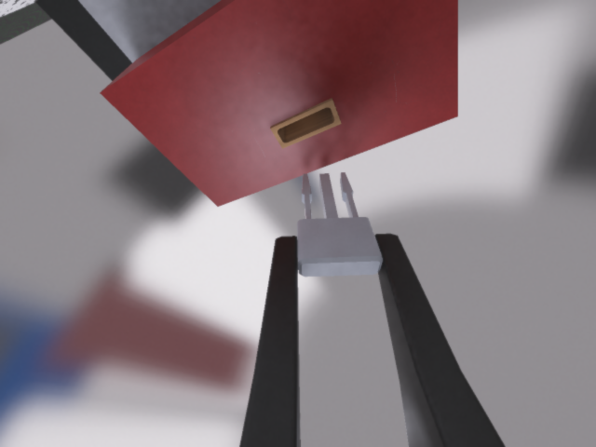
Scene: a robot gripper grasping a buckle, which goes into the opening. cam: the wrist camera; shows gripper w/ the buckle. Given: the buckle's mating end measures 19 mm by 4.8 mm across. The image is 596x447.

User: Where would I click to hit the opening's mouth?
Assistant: [305, 126]
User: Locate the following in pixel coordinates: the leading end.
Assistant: [323, 177]
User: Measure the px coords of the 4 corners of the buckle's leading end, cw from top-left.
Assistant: [302, 173], [345, 172], [344, 182], [303, 183]
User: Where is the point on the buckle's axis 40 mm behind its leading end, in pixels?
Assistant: [336, 250]
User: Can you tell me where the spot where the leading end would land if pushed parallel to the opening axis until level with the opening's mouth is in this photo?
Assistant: [323, 172]
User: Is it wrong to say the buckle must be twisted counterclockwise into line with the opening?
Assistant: No
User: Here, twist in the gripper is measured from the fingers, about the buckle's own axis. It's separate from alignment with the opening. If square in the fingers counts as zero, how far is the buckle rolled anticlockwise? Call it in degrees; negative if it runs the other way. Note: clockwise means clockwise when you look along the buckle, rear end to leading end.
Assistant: 0
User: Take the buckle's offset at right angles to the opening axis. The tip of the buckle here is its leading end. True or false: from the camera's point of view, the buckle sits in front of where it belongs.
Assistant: False
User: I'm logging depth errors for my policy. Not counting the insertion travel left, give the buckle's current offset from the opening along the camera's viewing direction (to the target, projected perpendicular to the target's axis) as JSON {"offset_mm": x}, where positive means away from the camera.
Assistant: {"offset_mm": 21.6}
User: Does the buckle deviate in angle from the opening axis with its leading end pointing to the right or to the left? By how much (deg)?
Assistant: Left, 2°
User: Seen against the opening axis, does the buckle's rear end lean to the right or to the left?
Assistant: Right
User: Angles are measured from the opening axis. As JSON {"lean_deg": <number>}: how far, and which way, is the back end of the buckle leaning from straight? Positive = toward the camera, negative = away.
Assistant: {"lean_deg": 8}
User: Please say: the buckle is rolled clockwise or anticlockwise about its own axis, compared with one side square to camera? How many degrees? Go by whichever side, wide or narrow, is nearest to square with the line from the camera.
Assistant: Clockwise, 11°
